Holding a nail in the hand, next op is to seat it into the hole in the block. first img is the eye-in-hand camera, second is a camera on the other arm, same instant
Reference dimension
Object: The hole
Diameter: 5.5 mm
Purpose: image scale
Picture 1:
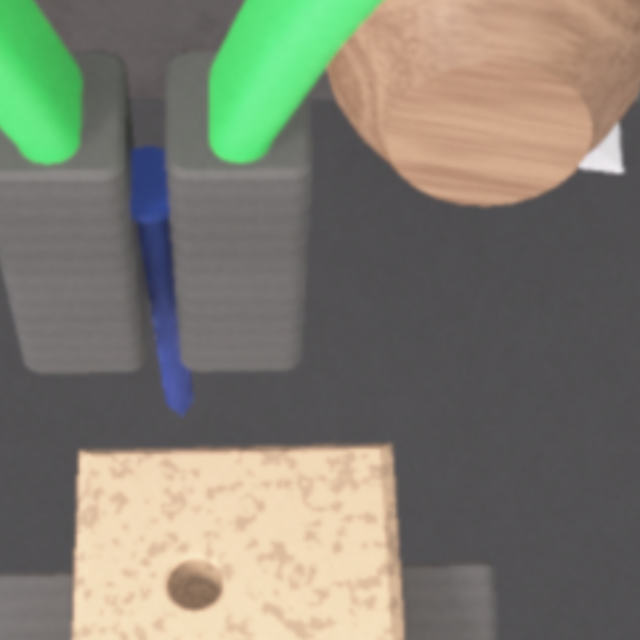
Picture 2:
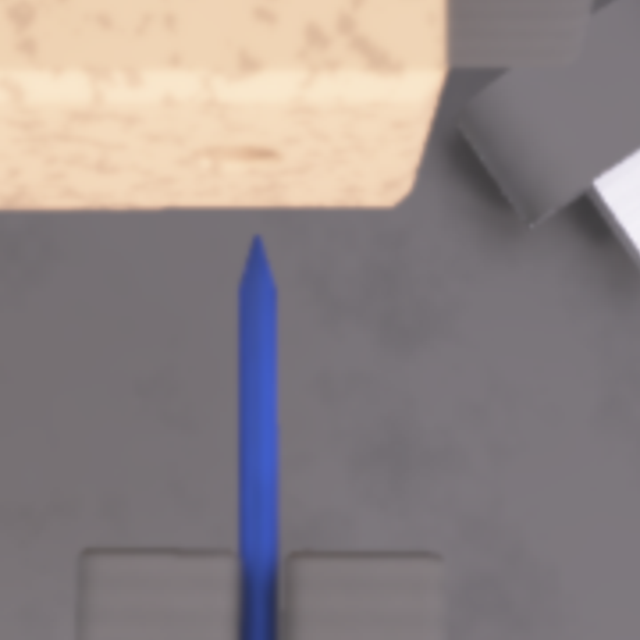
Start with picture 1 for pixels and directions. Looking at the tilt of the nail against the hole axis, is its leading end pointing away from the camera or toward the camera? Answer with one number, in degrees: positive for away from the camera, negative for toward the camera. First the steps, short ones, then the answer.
If it were straight, the nail would be seen about 32° from end-on
It's seen about 24° from end-on
Its tail end leans 32 - 24 = 8° toward the camera, so its leading end points away from the camera
=> 8
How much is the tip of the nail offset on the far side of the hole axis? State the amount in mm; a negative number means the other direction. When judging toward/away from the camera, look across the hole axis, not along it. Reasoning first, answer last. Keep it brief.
Picture 1: leading end at (182, 414), hole at (195, 582)
Picture 2: leading end at (257, 234), hole at (234, 157)
Let g be the gap along the axis, d the offset away from picture 1's camera, and s the offset to the right in picture 1
s ≈ 0.6 mm
In picture 1 it looks 17.0 mm out along the axis: 0.43 g + 0.9 d = 17.0
In picture 2 it looks 5.3 mm out along the axis: 0.97 g + 0.23 d + 0.03 s = 5.3
Solving: g = 1.1 mm, d = 18.4 mm
=> 18.4
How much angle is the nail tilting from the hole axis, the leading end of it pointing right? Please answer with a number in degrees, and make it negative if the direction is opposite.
1
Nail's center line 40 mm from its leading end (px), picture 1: (151, 205)
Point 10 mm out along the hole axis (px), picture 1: (189, 535)
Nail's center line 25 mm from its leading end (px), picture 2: (258, 589)
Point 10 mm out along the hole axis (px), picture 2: (234, 318)
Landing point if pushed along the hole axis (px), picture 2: (257, 218)
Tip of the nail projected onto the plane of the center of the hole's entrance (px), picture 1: (182, 420)
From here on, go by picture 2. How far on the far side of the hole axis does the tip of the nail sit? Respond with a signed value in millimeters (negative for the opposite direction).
18.3
